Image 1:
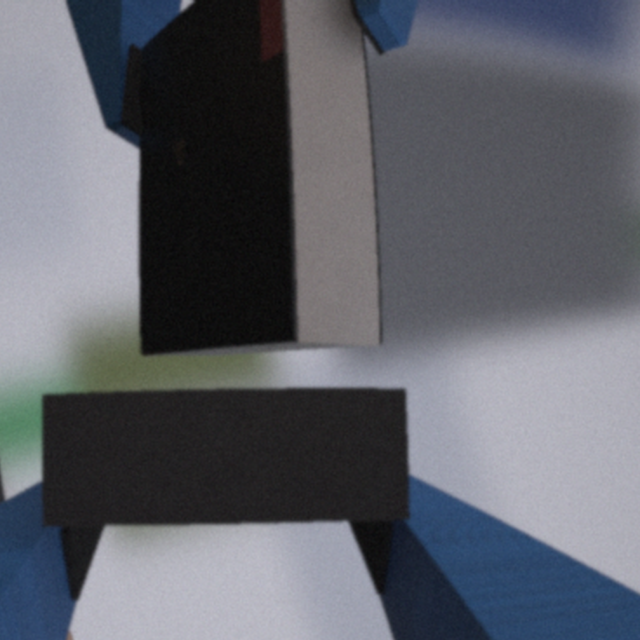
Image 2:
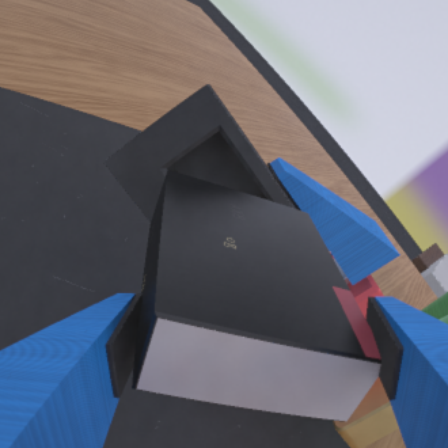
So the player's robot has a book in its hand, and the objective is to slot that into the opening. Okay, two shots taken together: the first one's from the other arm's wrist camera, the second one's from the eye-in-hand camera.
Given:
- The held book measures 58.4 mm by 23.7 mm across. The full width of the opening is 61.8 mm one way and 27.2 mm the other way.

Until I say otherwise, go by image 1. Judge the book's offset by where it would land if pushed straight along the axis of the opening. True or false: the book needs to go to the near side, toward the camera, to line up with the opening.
True
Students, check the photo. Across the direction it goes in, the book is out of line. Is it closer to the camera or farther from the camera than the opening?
Farther
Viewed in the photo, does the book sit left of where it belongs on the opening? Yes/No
Yes
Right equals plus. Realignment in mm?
1.2 mm
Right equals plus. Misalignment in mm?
-1.2 mm
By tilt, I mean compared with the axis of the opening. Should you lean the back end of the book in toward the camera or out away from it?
away
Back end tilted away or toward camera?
toward
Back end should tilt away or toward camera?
away
